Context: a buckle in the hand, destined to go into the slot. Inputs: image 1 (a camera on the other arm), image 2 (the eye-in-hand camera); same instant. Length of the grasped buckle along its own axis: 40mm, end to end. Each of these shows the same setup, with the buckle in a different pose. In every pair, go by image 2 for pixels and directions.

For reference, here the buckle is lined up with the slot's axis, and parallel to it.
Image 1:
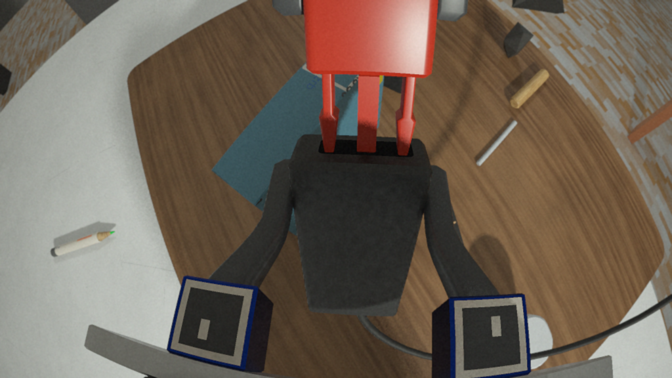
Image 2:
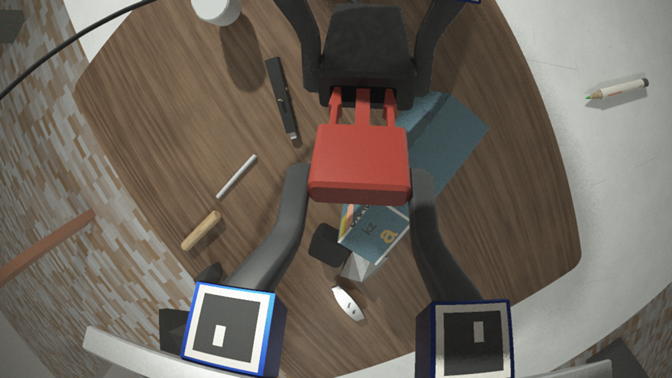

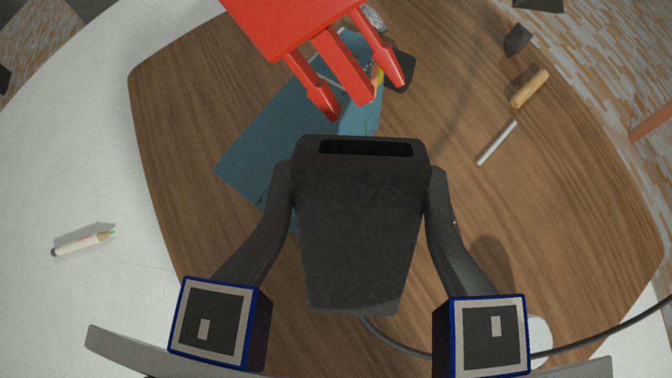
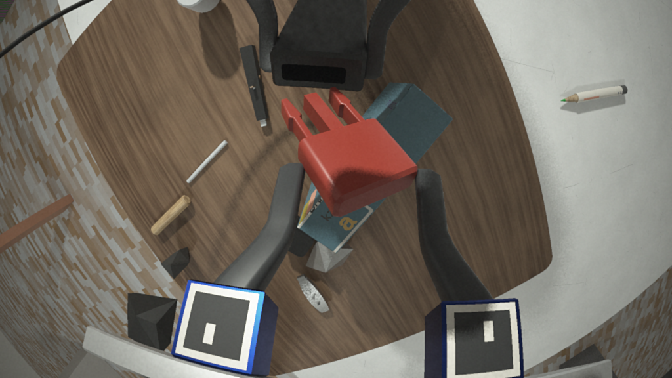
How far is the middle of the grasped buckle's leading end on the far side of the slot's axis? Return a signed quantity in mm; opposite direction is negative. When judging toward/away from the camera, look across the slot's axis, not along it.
2.7

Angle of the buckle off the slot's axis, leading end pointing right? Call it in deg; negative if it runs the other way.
-33
